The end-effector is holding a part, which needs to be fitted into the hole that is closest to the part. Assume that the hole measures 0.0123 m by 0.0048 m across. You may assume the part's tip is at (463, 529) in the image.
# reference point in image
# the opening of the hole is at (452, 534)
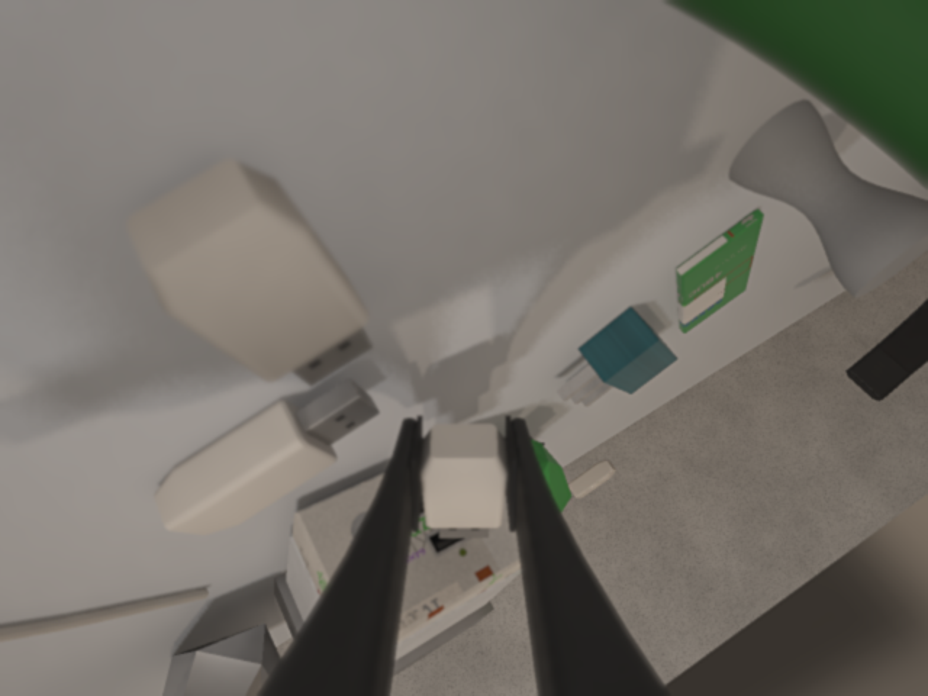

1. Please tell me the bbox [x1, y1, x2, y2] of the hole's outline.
[427, 516, 476, 553]
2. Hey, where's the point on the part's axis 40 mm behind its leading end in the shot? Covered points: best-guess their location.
(463, 443)
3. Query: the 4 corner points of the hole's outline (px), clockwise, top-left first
(427, 537), (467, 516), (476, 532), (437, 553)
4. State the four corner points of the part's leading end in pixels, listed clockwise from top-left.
(439, 521), (488, 521), (488, 538), (439, 538)
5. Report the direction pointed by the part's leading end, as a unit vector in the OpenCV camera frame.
[0.00, 0.65, 0.76]
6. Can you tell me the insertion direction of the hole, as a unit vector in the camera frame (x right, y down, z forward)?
[-0.25, 0.58, 0.78]
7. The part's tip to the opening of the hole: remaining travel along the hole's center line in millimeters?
8.7 mm
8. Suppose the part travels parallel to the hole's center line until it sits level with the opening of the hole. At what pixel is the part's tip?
(455, 541)
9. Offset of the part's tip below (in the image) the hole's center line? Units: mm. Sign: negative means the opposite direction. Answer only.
1.6
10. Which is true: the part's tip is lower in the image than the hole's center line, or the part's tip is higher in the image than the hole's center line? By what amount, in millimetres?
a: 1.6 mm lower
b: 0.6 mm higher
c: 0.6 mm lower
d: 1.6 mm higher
a
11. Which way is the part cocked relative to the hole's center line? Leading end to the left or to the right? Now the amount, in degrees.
Right, 14 degrees
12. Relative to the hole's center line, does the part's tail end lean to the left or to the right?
Left
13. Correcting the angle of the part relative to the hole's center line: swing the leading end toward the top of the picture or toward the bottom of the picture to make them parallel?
Up
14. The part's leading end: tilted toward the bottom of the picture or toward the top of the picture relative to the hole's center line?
Down
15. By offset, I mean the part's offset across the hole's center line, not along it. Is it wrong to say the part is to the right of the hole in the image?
No
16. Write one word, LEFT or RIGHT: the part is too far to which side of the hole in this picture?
RIGHT
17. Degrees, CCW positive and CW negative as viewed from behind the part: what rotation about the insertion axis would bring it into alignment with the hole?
32°
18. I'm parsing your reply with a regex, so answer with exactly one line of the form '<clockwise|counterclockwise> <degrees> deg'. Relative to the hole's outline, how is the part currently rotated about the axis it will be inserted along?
clockwise 32 deg
